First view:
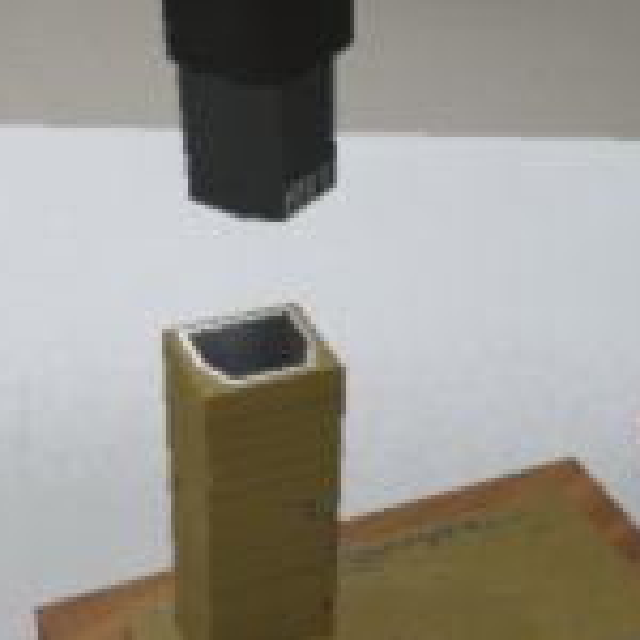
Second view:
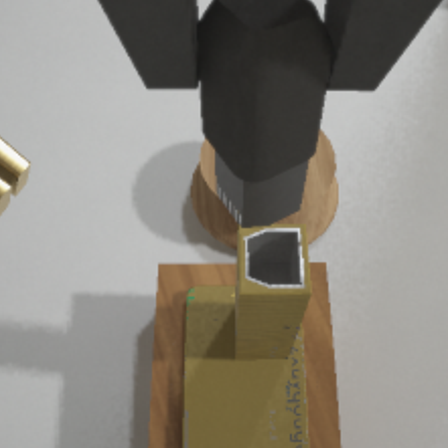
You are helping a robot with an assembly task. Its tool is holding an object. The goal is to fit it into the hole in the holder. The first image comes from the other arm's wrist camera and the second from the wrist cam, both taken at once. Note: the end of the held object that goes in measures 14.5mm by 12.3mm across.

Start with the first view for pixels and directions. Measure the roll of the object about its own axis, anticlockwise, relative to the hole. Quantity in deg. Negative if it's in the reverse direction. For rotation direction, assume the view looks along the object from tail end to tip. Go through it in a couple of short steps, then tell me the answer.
Across its tip, its midline runs from [228, 176] to [311, 205]
Matched to the hole, that would run from [250, 167] to [289, 214]
So it's rolled about 30° anticlockwise
=> 30

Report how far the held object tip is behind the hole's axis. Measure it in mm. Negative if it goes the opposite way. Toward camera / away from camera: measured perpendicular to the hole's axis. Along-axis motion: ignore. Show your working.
The first view: tip at [269, 190], hole at [253, 347]
The second view: tip at [254, 198], hole at [273, 257]
Let g be the gap along the axis, d the offset away from the first view's camera, and s the offset to the right in the first view
s ≈ 1.9 mm
In the first view it looks 18.4 mm out along the axis: 0.82 g + 0.57 d = 18.4
In the second view it looks -5.7 mm across the axis (right is positive): 0.98 d - 0.18 s = -5.7
Solving: g = 26.2 mm, d = -5.5 mm
=> -5.5

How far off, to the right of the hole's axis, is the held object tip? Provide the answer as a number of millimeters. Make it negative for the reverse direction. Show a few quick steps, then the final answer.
Tip at [269, 190], hole at [253, 347]
Gap along the axis ≈ 26.1 mm
Pushed straight in, it lands at [267, 370]
Its miss has a component of 15.0 px to the right
Scale that way ≈ 7.71 px/mm
Offset = 15.0 / 7.71 = 1.9 mm
=> 1.9

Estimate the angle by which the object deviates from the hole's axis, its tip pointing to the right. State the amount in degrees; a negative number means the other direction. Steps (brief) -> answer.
Tip at [269, 190]
20 mm back along its center line: [260, 29]
If it were straight, that would be at [270, 27]
The difference has a component of 9.8 px to the left
At about 9.23 px/mm, that's 9.8 / 9.23 = 1.1 mm
Its tail end leans asin(1.1 / 20) = 3° that way, so its tip points to the right
=> 3
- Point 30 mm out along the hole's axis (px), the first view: [252, 139]
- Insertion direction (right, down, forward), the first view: [-0.06, 0.83, 0.56]
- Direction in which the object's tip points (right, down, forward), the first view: [0.00, 0.81, 0.59]
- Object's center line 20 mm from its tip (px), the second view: [259, 129]
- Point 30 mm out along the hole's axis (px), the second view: [285, 187]
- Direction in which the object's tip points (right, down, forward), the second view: [0.01, 0.64, 0.77]
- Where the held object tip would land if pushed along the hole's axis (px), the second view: [250, 256]

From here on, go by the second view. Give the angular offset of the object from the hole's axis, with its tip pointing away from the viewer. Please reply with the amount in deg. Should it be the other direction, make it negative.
-3

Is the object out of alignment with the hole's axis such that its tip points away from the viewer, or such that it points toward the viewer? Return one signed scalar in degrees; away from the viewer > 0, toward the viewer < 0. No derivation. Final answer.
-3
